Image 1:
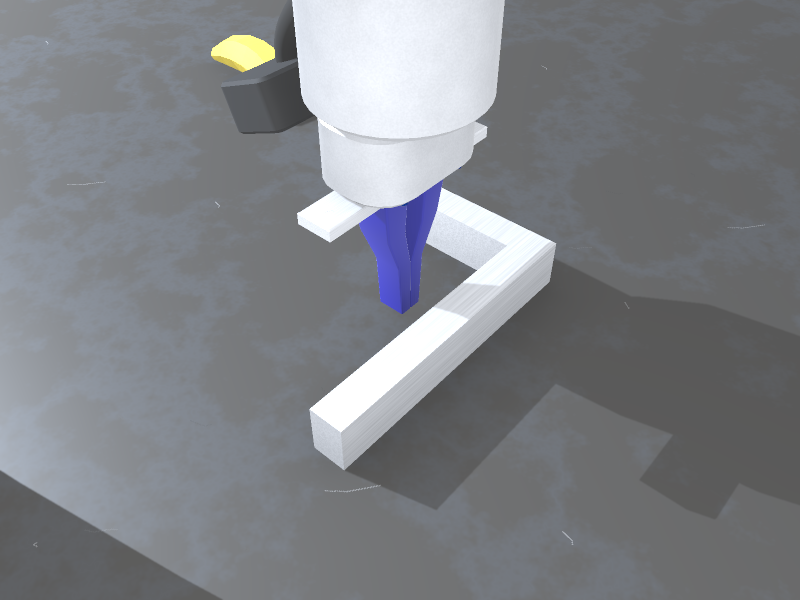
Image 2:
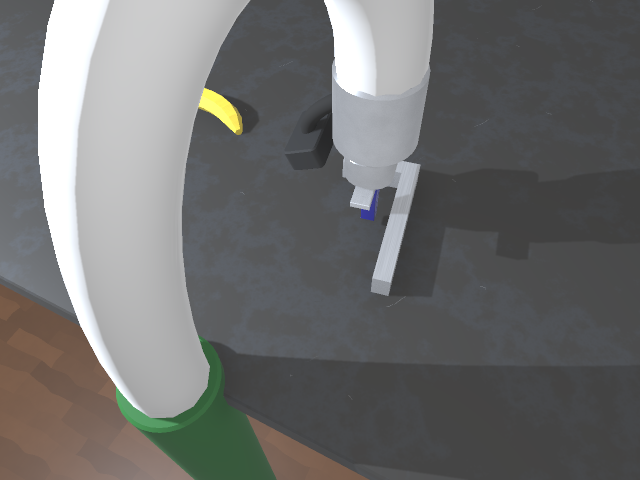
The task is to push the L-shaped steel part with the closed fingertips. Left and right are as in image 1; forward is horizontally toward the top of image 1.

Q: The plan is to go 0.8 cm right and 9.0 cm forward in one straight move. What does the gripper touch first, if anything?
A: The L-shaped steel part
